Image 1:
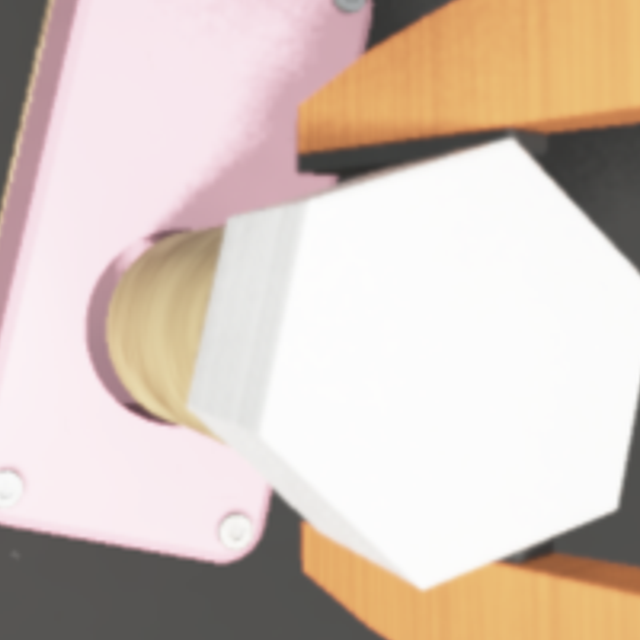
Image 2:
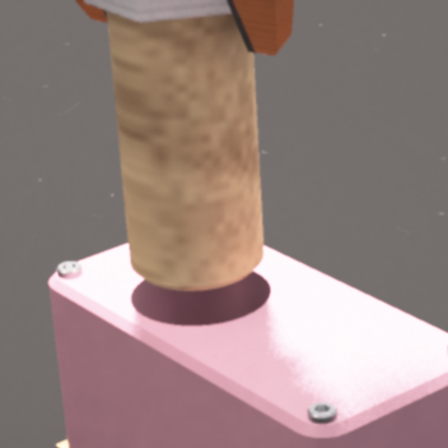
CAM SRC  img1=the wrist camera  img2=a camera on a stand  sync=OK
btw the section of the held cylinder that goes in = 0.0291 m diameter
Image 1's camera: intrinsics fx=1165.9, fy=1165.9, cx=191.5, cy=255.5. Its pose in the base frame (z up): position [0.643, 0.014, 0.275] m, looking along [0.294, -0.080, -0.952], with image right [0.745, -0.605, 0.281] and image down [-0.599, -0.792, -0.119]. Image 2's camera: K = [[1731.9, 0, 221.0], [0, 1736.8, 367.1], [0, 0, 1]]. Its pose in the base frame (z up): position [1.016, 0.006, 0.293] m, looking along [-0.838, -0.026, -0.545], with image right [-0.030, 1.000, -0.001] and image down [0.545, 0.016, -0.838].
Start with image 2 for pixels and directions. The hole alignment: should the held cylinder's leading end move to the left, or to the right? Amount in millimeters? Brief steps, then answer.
Leading end at (197, 264), hole at (200, 293)
Gap along the axis ≈ 7.4 mm
Pushed straight in, it lands at (199, 295)
Its miss has a component of 1.2 px to the left
Scale that way ≈ 4.55 px/mm
Offset = 1.2 / 4.55 = 0.3 mm
Answer: 0.3 mm right
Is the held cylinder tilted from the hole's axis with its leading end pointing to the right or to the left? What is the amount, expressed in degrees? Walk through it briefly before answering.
Leading end at (197, 264)
50 mm back along its center line: (181, 42)
If it were straight, that would be at (181, 42)
The difference has a component of 0.1 px to the left
At about 4.91 px/mm, that's 0.1 / 4.91 = 0.0 mm
Its rear end leans asin(0.0 / 50) = 0° that way
Answer: 0 deg
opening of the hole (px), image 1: (182, 327)
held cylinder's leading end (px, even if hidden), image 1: (199, 327)
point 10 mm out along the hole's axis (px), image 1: (199, 330)
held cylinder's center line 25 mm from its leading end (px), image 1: (251, 333)
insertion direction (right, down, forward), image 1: [-0.26, 0.03, 0.96]
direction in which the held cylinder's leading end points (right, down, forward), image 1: [-0.26, 0.03, 0.96]
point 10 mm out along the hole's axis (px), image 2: (197, 252)
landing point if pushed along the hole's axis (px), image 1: (186, 325)
